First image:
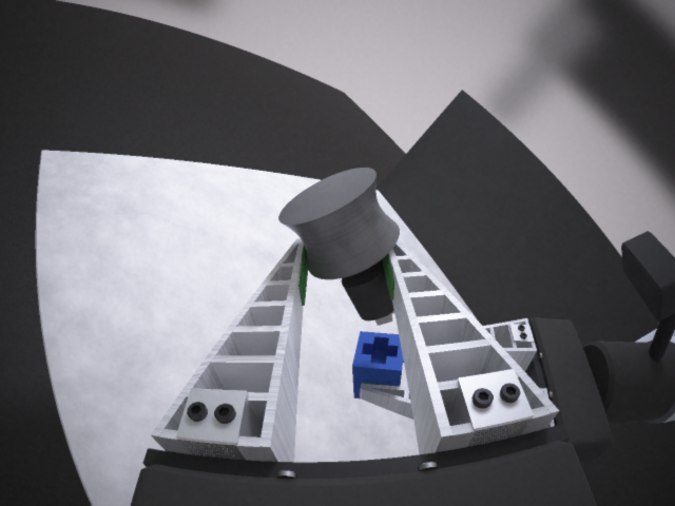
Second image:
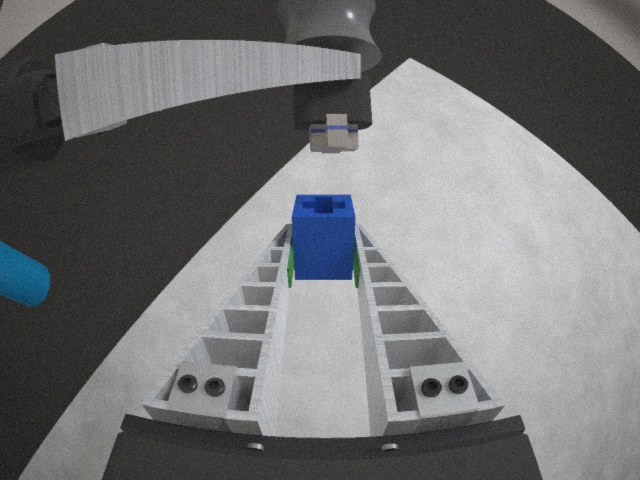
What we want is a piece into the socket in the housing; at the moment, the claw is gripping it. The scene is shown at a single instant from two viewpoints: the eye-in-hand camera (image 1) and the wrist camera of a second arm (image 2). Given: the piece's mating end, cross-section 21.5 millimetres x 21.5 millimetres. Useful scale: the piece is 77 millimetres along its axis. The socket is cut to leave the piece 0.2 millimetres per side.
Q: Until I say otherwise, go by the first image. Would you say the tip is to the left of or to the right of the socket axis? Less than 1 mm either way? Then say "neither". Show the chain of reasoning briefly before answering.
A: Tip at x=384, y=311, socket at x=379, y=349
Gap along the axis ≈ 28.2 mm
Pushed straight in, it lands at x=383, y=344
Its miss has a component of 3.5 px to the right
Scale that way ≈ 1.61 px/mm
Offset = 3.5 / 1.61 = 2.2 mm
So: right
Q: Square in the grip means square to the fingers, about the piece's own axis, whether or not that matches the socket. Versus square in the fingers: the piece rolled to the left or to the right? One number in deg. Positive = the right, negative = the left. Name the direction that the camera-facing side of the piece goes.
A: -5
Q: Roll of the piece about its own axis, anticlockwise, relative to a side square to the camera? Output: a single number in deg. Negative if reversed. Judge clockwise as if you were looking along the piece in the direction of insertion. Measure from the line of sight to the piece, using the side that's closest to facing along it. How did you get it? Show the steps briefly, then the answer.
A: Across its tip, its midline runs from x=368, y=316 to x=401, y=306
Square to the camera, that would run from x=368, y=319 to x=400, y=303
So it's rolled about 15° clockwise
So: -15
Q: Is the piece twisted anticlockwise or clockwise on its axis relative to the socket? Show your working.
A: Across its tip, its midline runs from x=368, y=316 to x=401, y=306
Matched to the socket, that would run from x=368, y=314 to x=401, y=307
So it's rolled about 8° anticlockwise
So: anticlockwise
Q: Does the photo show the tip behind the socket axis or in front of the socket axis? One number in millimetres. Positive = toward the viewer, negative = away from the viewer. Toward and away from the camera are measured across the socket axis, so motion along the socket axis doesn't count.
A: -4.8
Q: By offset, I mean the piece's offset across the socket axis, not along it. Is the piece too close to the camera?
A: No.
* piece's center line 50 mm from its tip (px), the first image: x=349, y=240
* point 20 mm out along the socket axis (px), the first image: x=380, y=327
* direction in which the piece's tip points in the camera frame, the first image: [0.42, 0.79, 0.46]
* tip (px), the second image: x=334, y=150
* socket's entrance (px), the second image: x=323, y=204
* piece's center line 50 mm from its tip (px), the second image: x=329, y=53
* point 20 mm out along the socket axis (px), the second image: x=323, y=166
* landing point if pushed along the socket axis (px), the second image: x=333, y=206
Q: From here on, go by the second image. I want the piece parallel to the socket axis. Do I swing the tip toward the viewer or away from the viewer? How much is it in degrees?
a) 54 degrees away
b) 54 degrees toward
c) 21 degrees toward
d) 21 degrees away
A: d
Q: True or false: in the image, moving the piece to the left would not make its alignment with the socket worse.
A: True
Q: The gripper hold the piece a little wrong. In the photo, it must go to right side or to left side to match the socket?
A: Left side
